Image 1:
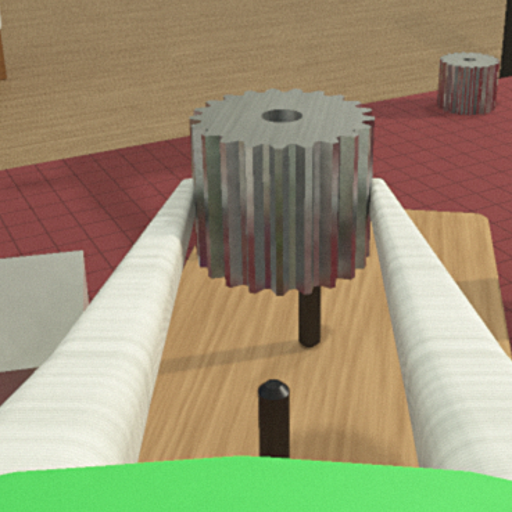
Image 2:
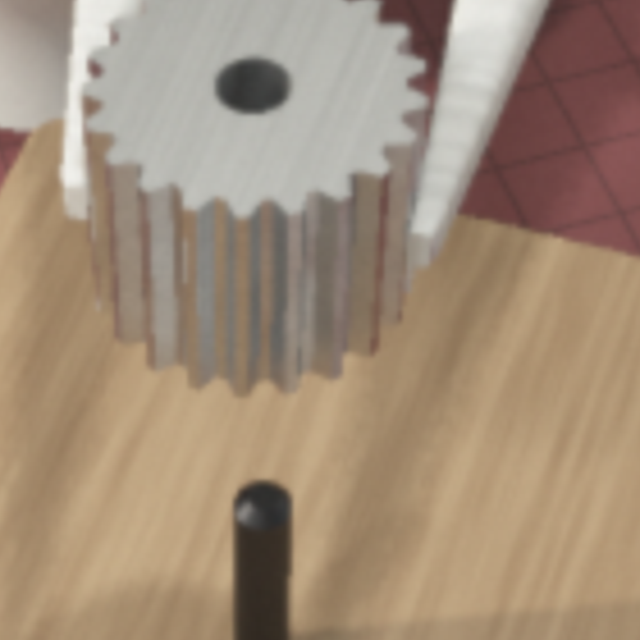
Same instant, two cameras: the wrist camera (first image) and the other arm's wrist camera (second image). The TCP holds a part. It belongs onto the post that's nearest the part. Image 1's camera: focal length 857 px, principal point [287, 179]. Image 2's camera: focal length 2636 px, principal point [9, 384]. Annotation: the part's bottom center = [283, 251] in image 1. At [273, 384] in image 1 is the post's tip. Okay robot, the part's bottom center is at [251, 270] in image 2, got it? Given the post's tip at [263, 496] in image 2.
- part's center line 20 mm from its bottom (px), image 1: [282, 138]
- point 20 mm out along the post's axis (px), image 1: [272, 289]
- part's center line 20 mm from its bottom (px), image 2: [252, 117]
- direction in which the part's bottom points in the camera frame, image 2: [0.07, 0.61, 0.79]
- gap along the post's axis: 30 mm
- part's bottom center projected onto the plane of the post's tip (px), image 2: [250, 461]
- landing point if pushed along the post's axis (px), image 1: [284, 397]
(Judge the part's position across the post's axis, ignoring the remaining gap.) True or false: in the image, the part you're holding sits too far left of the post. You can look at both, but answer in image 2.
True
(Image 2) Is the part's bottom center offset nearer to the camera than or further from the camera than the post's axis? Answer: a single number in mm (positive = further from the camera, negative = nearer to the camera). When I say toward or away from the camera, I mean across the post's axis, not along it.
4
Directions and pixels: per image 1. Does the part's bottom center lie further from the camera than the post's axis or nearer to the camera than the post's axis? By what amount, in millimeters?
nearer, 4 mm
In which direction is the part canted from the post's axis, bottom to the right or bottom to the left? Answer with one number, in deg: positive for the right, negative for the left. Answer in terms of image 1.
0.0
